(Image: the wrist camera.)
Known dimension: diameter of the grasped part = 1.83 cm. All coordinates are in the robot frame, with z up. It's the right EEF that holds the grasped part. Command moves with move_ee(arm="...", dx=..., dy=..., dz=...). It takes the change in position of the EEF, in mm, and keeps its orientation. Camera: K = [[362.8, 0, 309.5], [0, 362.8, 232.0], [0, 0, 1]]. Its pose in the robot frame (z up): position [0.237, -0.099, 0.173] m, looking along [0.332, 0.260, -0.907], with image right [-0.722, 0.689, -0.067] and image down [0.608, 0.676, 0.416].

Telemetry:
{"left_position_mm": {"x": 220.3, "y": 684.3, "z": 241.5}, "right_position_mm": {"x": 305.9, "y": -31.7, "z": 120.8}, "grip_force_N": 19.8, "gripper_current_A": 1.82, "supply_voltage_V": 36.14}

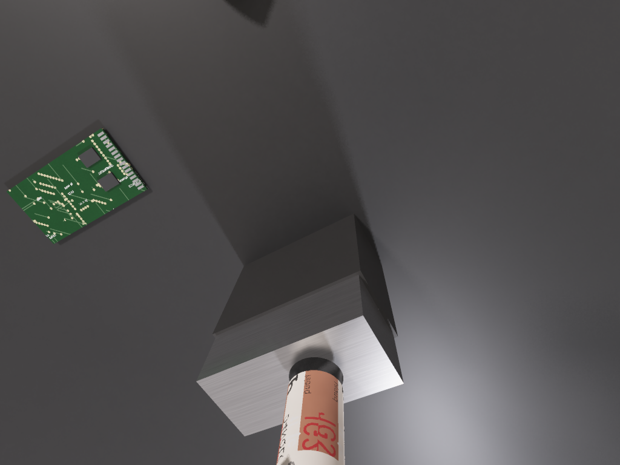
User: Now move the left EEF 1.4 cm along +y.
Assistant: move_ee(arm="left", dx=0.0, dy=14.0, dz=0.0)
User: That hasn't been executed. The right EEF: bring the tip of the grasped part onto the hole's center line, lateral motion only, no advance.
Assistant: move_ee(arm="right", dx=0.2, dy=0.1, dz=0.0)
